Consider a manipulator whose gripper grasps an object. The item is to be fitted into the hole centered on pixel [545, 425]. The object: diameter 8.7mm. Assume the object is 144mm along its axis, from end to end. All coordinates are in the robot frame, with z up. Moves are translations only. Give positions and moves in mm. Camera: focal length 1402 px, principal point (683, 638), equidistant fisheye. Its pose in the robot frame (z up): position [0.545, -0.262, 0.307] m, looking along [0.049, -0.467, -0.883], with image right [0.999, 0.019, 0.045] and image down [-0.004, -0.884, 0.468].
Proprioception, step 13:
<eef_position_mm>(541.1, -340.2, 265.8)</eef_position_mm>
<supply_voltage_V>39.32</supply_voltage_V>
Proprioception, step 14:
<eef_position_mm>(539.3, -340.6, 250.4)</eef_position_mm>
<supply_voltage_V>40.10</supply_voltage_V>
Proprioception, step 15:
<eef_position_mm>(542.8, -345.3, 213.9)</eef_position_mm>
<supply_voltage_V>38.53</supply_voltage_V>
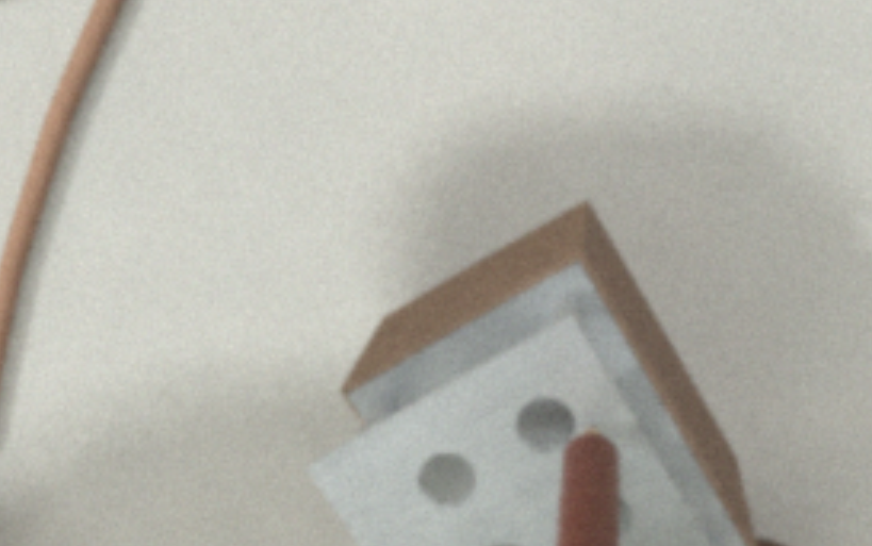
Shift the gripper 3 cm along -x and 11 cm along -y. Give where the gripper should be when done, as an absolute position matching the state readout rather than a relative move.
(512.8, -455.3, 213.9)
